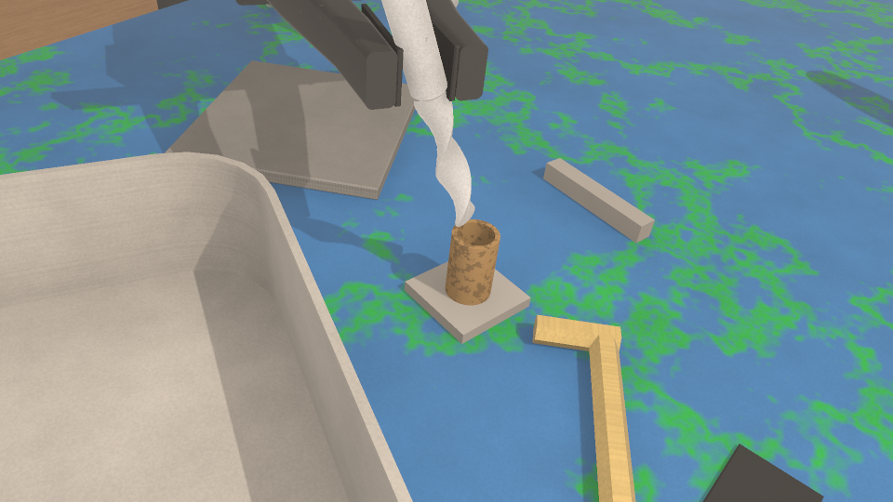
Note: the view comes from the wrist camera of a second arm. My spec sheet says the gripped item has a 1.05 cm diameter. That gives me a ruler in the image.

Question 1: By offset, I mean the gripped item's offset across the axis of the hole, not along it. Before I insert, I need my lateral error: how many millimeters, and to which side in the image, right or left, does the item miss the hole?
4 mm, left
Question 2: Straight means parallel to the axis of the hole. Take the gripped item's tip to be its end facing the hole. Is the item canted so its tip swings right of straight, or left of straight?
Right
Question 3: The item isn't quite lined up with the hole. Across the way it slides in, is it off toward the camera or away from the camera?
away
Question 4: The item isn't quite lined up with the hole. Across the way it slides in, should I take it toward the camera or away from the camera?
toward
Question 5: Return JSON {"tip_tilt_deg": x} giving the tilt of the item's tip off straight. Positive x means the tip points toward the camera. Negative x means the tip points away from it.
{"tip_tilt_deg": -10.5}
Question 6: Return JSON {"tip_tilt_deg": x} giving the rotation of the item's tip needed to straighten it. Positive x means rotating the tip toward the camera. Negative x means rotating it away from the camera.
{"tip_tilt_deg": 10.5}
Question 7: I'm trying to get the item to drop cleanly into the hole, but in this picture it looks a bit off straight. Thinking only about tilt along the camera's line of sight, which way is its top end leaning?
Toward the camera
